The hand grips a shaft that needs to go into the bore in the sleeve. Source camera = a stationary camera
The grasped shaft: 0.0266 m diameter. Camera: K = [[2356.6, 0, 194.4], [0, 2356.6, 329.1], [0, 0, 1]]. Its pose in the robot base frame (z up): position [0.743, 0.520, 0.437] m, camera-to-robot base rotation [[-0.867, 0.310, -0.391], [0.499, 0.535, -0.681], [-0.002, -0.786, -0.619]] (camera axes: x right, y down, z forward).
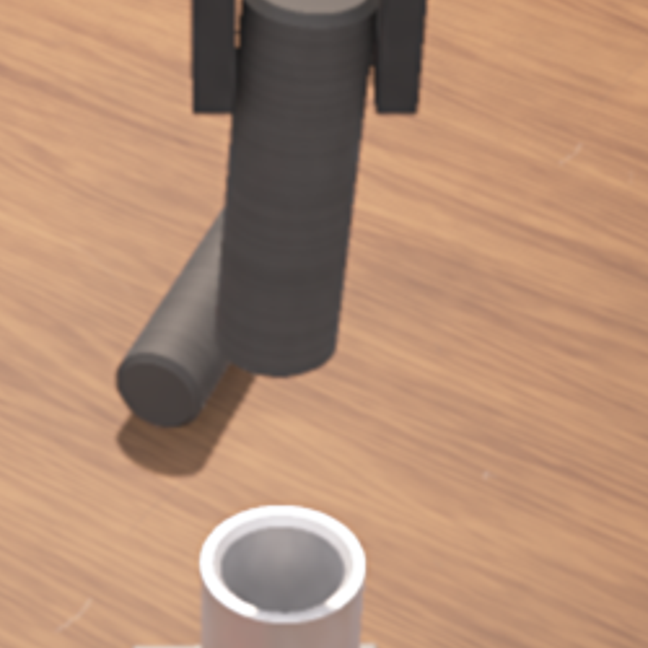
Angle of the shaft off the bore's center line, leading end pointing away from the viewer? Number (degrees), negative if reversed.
-1
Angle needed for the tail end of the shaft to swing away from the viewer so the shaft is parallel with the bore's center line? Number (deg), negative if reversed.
-1
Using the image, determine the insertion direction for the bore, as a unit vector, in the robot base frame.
[0.00, 0.00, -1.00]
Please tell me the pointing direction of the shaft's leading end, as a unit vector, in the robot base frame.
[0.06, -0.02, -1.00]
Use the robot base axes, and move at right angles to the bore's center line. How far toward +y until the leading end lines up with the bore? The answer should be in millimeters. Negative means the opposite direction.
20
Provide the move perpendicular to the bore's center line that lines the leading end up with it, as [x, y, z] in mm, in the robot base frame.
[9.2, 20.0, 0.0]
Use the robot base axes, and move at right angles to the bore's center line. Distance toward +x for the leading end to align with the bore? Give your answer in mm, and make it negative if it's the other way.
9
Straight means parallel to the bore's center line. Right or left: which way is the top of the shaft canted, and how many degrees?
Right, 3 degrees
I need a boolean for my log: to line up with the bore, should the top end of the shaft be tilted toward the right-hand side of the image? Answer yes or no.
no
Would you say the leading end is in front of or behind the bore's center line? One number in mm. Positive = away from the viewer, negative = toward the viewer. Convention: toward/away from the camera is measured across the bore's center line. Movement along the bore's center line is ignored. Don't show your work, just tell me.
22
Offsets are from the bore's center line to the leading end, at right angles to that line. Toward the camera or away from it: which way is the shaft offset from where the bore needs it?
Away
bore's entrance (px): x=282, y=562
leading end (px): x=274, y=345
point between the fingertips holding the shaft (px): x=303, y=85
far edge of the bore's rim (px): x=283, y=519
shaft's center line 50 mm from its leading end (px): x=294, y=149
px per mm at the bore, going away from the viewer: 3.2
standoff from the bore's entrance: 43 mm
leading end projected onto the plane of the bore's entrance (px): x=271, y=494
